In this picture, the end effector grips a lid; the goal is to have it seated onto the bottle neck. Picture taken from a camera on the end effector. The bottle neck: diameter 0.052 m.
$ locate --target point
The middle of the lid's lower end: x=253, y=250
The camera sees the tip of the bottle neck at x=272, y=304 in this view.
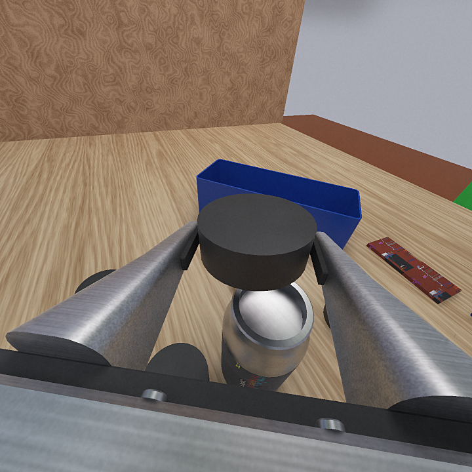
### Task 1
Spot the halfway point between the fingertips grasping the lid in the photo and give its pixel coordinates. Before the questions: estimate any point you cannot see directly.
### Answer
x=254, y=231
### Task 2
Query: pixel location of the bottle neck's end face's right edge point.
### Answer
x=312, y=316
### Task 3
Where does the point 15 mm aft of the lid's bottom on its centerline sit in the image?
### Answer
x=255, y=227
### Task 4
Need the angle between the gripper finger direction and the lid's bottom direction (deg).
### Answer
90
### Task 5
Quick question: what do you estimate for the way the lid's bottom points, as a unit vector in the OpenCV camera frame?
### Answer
[-0.02, 0.82, 0.58]
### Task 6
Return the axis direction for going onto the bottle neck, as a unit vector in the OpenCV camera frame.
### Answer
[-0.06, 0.74, 0.67]
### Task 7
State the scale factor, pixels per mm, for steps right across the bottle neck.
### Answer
1.6
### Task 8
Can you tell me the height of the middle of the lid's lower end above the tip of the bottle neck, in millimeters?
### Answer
36.7
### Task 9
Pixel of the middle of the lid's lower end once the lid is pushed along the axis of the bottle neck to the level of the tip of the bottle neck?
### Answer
x=246, y=288
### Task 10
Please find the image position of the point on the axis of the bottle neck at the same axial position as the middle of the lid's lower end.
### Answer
x=285, y=267
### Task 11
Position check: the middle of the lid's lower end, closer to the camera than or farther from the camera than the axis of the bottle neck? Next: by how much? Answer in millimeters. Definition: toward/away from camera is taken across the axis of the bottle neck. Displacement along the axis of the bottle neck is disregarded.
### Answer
6.1 mm farther
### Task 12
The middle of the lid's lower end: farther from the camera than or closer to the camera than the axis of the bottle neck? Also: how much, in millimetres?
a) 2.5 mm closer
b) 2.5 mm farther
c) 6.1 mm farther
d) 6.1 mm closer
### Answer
c
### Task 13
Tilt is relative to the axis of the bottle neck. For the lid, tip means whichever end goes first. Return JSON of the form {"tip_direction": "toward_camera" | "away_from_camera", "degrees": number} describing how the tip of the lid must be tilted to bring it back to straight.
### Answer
{"tip_direction": "away_from_camera", "degrees": 6}
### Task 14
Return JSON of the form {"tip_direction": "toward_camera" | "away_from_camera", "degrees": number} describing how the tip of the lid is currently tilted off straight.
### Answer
{"tip_direction": "toward_camera", "degrees": 6}
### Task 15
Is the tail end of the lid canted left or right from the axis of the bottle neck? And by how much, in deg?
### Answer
4° left
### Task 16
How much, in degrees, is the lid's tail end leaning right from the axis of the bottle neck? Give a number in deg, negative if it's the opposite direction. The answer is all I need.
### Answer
-4
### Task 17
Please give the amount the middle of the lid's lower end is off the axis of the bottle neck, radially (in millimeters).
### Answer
19.5
